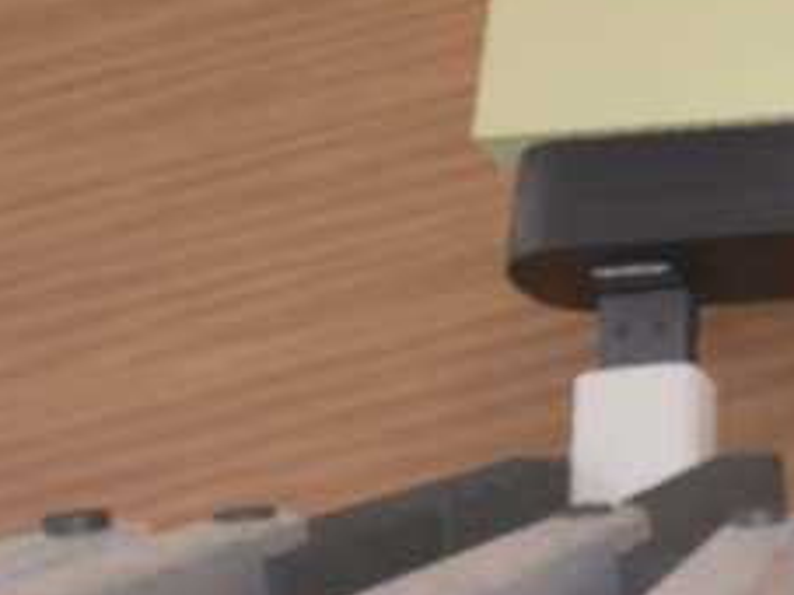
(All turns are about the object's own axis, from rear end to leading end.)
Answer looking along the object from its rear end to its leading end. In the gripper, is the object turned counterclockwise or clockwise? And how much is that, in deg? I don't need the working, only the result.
0°
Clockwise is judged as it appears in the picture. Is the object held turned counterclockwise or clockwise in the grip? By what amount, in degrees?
0°
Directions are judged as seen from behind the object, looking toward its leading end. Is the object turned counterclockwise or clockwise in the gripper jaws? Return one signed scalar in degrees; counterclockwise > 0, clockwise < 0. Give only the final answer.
0
